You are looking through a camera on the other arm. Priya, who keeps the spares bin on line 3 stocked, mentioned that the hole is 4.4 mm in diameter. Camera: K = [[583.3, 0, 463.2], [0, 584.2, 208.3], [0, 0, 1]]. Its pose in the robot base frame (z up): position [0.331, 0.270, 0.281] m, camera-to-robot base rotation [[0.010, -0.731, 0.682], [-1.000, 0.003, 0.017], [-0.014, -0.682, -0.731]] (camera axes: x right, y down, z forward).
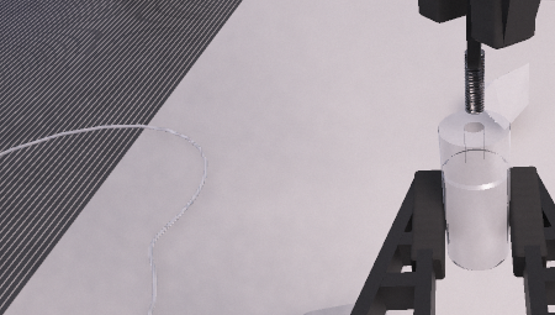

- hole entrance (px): (474,127)
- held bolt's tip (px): (474,110)
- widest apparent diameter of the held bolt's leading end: 20 px
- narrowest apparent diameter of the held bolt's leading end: 9 px
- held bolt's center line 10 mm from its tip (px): (474,63)
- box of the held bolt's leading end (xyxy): [464, 105, 484, 114]
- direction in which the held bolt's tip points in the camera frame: [0.01, 0.79, 0.61]
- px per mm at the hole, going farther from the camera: 2.4
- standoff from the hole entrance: 6 mm
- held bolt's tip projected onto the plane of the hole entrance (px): (475,135)
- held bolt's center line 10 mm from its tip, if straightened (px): (473,64)

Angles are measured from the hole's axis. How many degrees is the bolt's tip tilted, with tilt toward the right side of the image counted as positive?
-2°

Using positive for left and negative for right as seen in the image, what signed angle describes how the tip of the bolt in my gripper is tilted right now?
2°

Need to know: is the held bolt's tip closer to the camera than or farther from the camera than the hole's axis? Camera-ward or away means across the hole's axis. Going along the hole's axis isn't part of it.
closer

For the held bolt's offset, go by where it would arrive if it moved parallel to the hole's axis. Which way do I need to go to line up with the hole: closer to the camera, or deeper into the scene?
Deeper into the scene.

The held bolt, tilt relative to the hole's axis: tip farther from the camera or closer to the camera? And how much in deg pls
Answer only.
closer, 1°

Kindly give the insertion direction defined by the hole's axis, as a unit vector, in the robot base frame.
[-0.14, -0.03, -0.99]

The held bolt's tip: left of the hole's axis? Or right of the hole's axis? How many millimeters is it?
0 mm

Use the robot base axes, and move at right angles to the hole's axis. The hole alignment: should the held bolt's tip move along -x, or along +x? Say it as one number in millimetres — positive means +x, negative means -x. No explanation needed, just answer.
3

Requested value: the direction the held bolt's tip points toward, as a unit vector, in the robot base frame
[-0.16, 0.00, -0.99]
